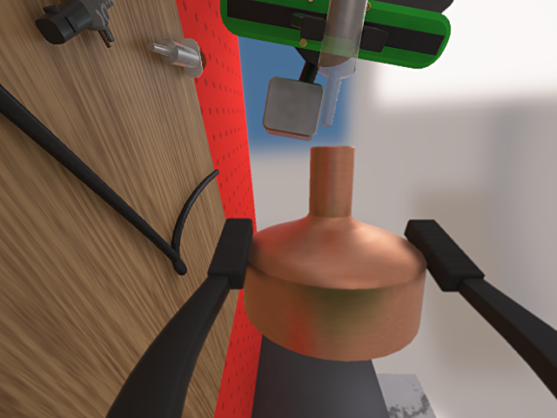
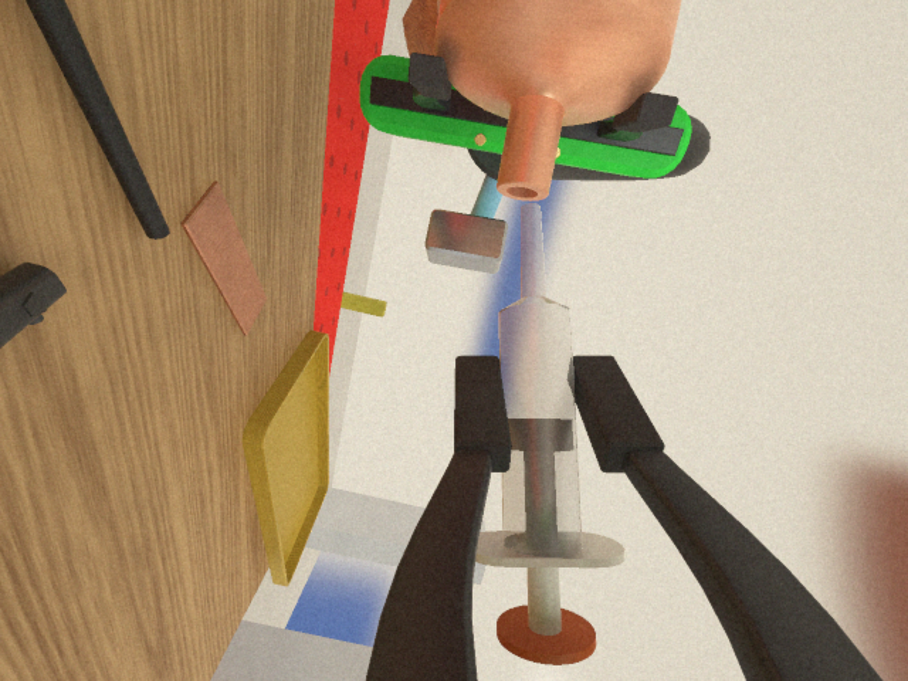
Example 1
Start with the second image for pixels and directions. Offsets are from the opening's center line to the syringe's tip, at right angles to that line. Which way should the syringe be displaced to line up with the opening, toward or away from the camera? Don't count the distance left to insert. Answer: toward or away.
away

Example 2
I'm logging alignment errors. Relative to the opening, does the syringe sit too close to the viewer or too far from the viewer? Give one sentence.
It sits too close to the viewer.

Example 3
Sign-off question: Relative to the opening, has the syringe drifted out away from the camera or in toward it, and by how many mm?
In toward the camera, 20 mm

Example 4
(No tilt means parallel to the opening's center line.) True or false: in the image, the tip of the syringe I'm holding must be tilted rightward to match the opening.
True

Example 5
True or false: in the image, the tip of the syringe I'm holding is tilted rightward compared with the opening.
False

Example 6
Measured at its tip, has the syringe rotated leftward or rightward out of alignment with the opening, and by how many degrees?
Leftward, 11.4°

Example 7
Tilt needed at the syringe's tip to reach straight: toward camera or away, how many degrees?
Toward, 12.3°

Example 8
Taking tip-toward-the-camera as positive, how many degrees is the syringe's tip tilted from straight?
-12.3 degrees

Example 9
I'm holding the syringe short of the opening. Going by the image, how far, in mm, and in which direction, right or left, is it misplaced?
3 mm, right
